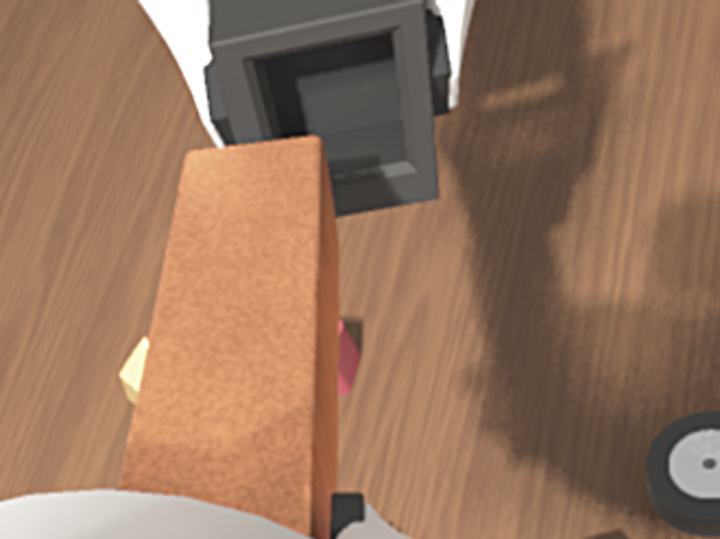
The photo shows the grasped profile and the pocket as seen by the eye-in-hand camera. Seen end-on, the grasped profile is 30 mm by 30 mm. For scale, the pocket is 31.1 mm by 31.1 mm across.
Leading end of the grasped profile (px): [266, 207]
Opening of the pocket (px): [334, 118]
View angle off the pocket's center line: 31°
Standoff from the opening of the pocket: 21.9 mm
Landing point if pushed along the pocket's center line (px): [265, 149]
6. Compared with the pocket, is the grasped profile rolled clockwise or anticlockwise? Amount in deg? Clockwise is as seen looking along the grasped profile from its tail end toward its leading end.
Clockwise, 2°
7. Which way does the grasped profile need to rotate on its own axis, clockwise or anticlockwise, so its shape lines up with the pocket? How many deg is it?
Anticlockwise, 2°
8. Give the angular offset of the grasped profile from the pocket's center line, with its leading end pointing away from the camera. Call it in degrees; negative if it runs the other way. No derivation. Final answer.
2
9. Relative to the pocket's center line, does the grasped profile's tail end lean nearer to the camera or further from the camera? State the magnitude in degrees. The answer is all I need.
Nearer, 2°
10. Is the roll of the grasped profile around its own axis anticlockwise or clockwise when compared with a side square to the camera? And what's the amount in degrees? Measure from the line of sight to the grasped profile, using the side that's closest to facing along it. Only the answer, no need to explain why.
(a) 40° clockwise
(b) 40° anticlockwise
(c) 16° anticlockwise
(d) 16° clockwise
c
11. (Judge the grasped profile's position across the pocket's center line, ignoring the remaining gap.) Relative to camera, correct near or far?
Near
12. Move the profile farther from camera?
No
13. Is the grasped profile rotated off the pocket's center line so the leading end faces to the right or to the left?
Right
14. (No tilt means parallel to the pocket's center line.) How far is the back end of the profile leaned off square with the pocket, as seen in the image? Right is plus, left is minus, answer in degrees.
-3°
